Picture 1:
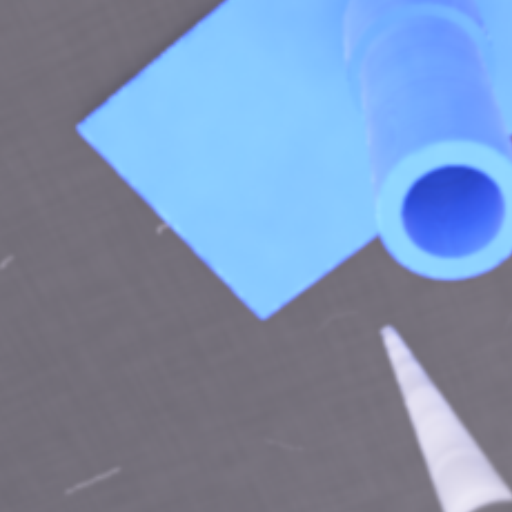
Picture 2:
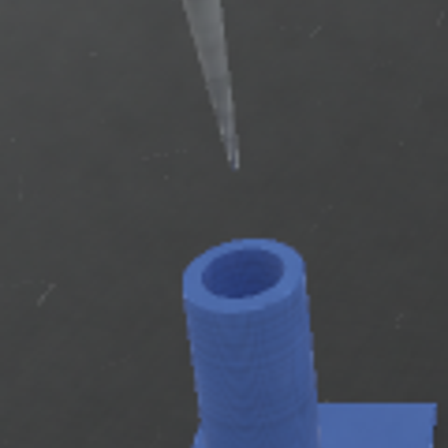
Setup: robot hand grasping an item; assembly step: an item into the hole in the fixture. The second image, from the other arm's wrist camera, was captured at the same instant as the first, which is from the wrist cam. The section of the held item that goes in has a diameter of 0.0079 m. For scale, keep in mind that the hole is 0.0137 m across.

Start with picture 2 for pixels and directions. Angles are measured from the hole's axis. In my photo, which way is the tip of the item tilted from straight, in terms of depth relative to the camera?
Away from the camera
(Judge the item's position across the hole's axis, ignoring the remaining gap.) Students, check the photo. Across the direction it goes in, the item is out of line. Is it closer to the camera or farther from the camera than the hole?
Farther
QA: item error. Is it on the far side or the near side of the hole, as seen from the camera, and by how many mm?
Far side, 14.7 mm
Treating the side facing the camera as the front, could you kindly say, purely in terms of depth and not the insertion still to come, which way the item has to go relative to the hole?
Toward the front
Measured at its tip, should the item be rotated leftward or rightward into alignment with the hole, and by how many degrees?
Leftward, 4°
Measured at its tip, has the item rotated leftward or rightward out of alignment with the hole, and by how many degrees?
Rightward, 4°
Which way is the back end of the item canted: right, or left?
It's canted left.
